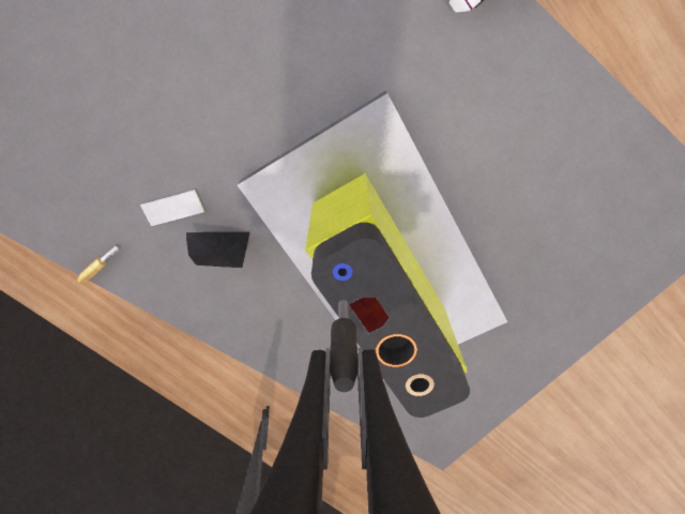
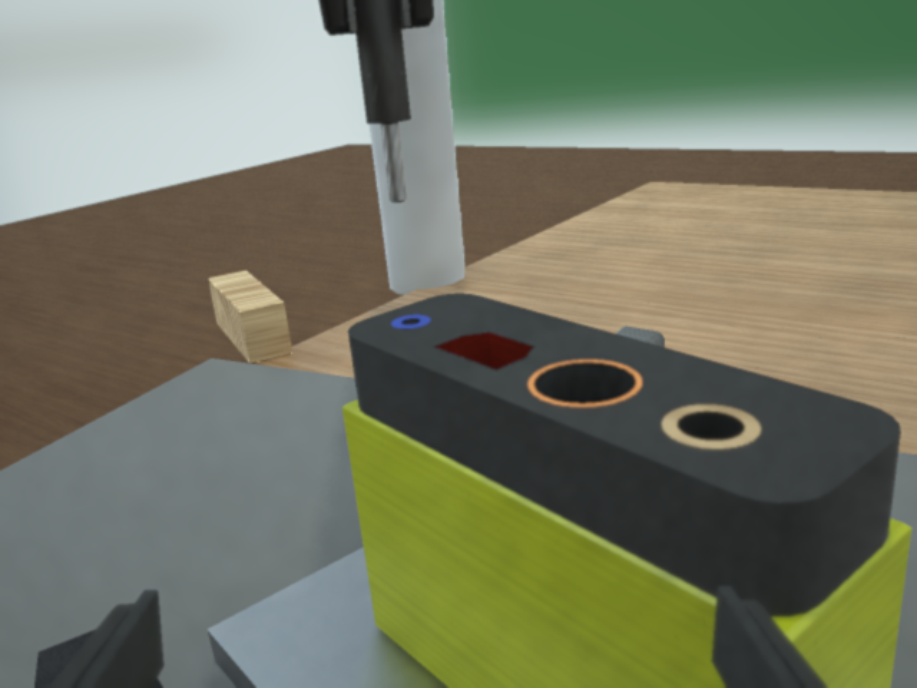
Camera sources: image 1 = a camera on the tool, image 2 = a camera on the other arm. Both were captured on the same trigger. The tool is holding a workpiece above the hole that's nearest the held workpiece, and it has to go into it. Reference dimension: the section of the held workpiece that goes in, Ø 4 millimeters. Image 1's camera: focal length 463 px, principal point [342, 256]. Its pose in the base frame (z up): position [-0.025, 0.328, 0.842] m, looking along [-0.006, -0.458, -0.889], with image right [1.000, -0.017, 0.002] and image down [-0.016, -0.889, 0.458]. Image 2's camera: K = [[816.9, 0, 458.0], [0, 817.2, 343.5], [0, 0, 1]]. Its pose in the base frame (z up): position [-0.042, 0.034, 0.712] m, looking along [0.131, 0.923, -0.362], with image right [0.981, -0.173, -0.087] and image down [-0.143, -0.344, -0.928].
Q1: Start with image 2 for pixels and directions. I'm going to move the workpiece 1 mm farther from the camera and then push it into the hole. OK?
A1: Not yet. That move goes the wrong way. Move the workpiece 1 mm closer to the camera. Then push it straight in.
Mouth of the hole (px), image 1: [342, 272]
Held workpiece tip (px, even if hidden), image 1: [343, 303]
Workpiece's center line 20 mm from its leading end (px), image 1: [343, 331]
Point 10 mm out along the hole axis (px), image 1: [342, 282]
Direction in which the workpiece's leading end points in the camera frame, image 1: [0.00, -0.46, 0.89]
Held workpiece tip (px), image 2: [398, 201]
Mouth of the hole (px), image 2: [411, 321]
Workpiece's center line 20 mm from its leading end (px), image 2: [387, 111]
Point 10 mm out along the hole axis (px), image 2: [406, 281]
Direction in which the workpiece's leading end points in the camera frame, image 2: [0.09, 0.93, 0.36]
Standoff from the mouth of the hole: 29 mm
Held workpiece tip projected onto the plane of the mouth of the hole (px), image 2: [411, 320]
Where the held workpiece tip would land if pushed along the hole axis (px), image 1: [343, 270]
